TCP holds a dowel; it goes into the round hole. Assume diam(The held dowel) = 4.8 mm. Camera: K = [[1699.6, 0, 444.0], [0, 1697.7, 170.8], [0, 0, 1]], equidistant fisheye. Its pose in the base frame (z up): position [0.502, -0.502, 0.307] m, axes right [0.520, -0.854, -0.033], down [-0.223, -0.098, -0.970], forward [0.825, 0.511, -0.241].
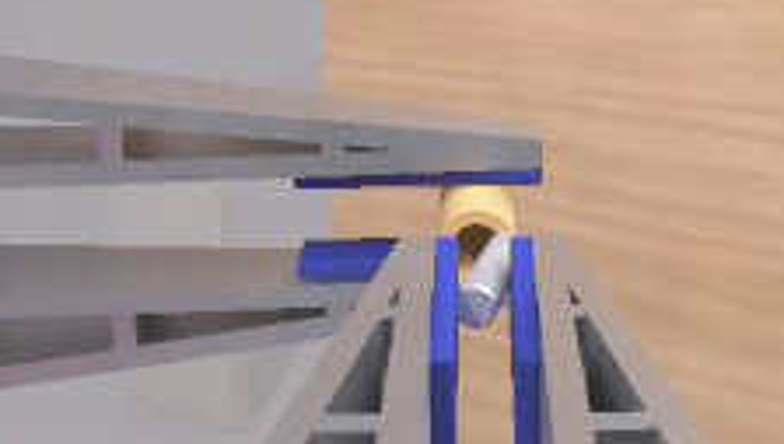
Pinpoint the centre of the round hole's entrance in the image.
(476, 248)
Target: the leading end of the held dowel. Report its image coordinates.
(507, 249)
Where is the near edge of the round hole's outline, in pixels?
(475, 224)
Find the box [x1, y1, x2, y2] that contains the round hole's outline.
[450, 224, 501, 273]
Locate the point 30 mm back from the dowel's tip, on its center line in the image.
(474, 306)
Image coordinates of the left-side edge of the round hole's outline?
(450, 249)
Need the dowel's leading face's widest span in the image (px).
39 px
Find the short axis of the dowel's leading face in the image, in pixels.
37 px
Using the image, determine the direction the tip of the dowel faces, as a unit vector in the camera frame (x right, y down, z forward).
[0.15, -0.16, 0.98]
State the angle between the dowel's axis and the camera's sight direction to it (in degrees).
13°
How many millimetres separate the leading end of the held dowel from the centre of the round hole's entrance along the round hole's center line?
10.9 mm
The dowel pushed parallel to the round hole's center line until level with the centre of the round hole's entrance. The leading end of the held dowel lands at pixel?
(505, 226)
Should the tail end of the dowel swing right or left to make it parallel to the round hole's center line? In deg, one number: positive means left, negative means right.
-7
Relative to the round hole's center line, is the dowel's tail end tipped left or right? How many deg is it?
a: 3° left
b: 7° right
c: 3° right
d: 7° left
d
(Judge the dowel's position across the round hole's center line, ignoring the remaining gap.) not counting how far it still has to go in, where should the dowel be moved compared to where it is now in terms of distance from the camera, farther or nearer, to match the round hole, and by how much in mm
farther, 3.0 mm
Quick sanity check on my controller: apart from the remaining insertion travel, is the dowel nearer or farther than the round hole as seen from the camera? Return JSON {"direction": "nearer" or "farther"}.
{"direction": "nearer"}
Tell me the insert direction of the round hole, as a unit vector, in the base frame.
[0.86, 0.50, 0.00]
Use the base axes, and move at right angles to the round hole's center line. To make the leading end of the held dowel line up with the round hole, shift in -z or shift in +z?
-z
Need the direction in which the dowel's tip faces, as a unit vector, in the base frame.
[0.92, 0.39, -0.09]
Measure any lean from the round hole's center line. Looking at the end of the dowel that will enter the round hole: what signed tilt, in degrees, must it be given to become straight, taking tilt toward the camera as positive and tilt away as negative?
5°
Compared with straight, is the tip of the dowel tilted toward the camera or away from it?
The tip is tilted 5° away from the camera.
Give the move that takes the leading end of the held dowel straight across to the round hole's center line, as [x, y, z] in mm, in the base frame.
[-2.0, 3.4, -3.0]
